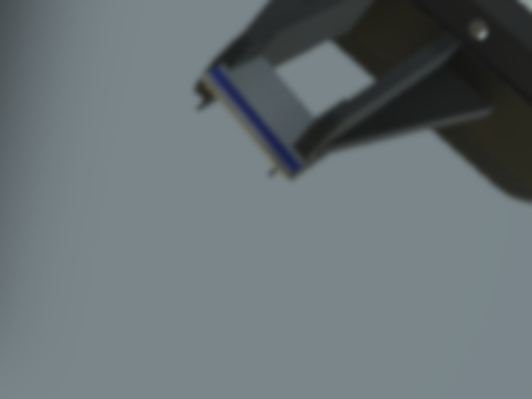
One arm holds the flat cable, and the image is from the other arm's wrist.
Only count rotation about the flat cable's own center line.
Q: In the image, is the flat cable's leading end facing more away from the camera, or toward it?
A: toward

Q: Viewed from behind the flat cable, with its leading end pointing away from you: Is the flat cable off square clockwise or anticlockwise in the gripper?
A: anticlockwise

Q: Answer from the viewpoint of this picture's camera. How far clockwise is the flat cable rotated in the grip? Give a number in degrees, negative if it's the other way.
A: 9
